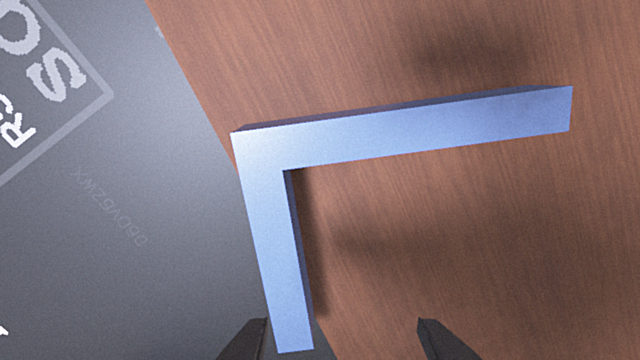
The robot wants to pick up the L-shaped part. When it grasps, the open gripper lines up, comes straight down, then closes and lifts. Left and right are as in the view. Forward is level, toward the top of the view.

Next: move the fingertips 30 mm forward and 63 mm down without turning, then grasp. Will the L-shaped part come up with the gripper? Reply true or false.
false
